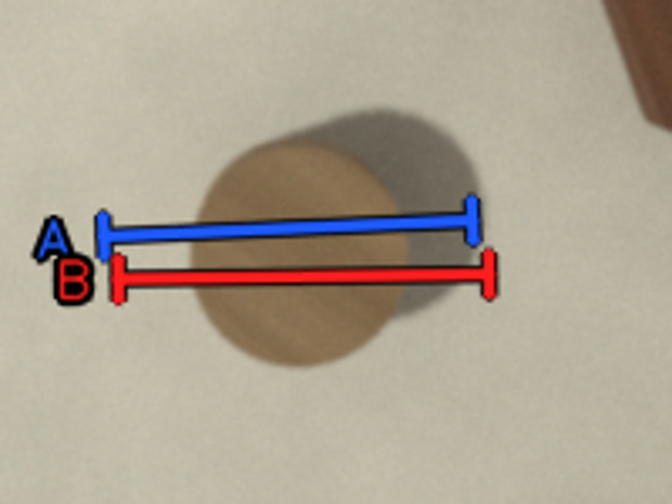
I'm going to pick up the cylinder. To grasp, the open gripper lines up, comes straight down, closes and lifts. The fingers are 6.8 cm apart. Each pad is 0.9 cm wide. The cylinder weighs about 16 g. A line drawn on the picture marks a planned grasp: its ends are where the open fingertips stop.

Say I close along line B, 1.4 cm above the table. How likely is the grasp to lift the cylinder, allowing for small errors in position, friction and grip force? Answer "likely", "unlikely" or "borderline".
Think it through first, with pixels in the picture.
Open fingertips: (118, 279) and (489, 274)
Way in: clear.
The fingers overlap it by 0.8 cm from their tips.
Width at the pads: 3.8 cm
Once gripped, the pads press on it head-on.
Weight: about 16 g
Center of mass: (298, 248), 0.5 cm horizontally from the middle of where it's gripped
The pads can hold that.
Answer: likely
